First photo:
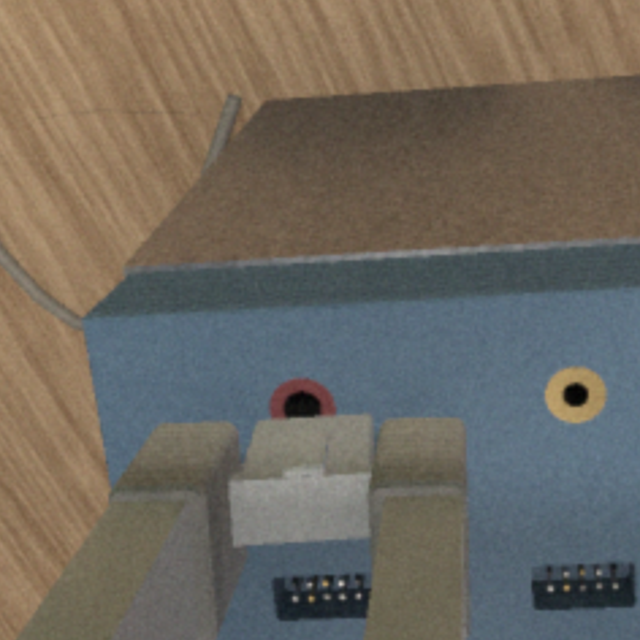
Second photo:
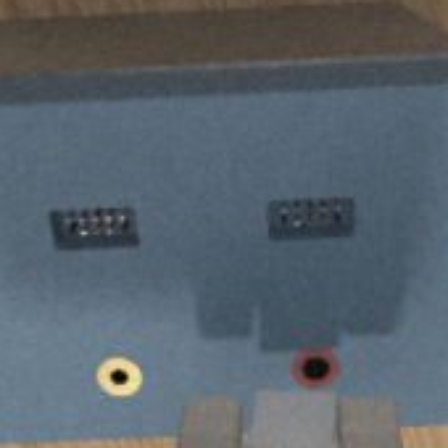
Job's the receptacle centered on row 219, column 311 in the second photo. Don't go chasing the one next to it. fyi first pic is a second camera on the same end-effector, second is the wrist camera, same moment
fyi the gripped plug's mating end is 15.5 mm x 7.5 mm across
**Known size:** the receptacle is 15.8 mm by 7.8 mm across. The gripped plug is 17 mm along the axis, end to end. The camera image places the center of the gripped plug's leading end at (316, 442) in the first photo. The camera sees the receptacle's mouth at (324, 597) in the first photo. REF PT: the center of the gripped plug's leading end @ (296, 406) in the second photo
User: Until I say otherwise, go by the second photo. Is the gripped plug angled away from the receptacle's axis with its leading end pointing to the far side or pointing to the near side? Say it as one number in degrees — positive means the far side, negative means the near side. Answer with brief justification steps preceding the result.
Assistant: Leading end at (296, 406)
10 mm back along its center line: (292, 438)
If it were straight, that would be at (297, 435)
The difference has a component of 2.9 px to the far side
At about 4.46 px/mm, that's 2.9 / 4.46 = 0.7 mm
Its tail end leans asin(0.7 / 10) = 4° that way, so its leading end points to the near side
=> -4

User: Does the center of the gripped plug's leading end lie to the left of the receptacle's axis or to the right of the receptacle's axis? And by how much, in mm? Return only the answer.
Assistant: 4.9 mm left

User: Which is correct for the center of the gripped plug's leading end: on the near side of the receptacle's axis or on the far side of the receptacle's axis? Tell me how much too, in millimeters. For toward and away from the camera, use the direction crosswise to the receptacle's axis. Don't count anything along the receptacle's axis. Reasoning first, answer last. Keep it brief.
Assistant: The second photo: leading end at (296, 406), receptacle at (311, 219)
The first photo: leading end at (316, 442), receptacle at (324, 597)
Let g be the gap along the axis, d the offset away from the second photo's camera, and s the offset to the right in the second photo
s ≈ -4.9 mm
In the second photo it looks 34.8 mm out along the axis: 0.37 g + 0.93 d + 0.04 s = 34.8
In the first photo it looks -18.0 mm out along the axis: 0.63 g - 0.74 d + 0.25 s = -18.0
Solving: g = 12.0 mm, d = 32.9 mm
=> 32.9 mm to the far side

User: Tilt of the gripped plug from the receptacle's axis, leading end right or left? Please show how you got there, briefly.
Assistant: Leading end at (296, 406)
10 mm back along its center line: (292, 438)
If it were straight, that would be at (297, 435)
The difference has a component of 5.5 px left
At about 5.45 px/mm, that's 5.5 / 5.45 = 1.0 mm
Its tail end leans asin(1.0 / 10) = 6° that way, so its leading end points right
=> right

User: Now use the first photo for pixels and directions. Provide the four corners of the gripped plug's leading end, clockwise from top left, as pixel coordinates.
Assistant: (255, 419), (373, 412), (375, 465), (259, 472)

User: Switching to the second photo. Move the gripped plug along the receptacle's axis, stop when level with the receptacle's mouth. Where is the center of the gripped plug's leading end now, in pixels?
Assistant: (295, 374)

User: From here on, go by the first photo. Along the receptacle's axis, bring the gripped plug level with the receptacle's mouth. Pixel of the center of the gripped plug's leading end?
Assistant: (329, 400)

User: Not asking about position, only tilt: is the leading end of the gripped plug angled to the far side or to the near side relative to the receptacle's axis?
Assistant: far side

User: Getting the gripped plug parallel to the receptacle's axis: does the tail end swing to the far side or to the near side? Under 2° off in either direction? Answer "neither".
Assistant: far side
